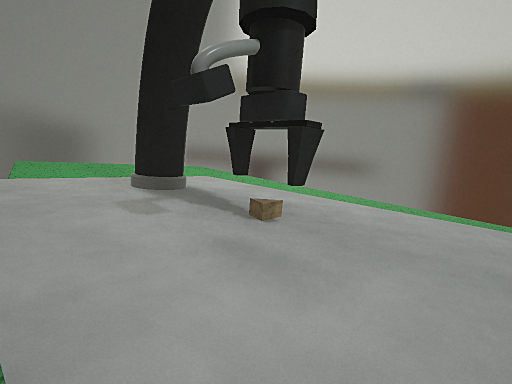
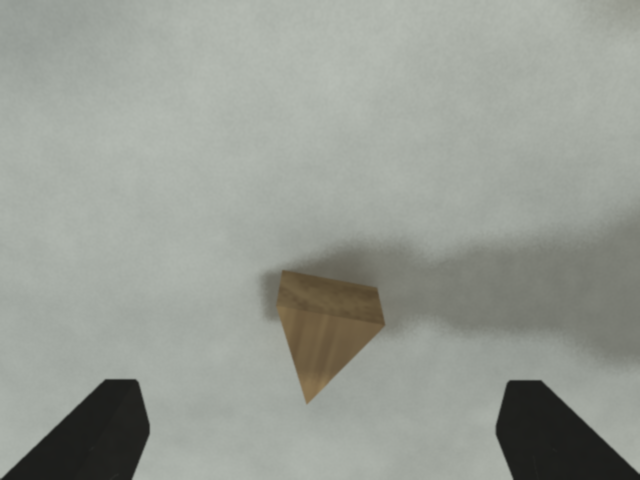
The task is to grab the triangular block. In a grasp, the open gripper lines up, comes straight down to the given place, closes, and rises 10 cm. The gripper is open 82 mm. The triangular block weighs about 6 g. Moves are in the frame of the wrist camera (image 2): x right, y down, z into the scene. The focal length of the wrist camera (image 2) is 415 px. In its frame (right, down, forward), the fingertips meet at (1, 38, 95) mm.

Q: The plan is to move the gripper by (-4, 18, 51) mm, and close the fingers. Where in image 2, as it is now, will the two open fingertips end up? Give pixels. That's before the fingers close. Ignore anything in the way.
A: (193, 397) and (424, 398)

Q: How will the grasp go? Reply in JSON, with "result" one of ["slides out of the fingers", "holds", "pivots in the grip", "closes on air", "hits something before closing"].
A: {"result": "closes on air"}
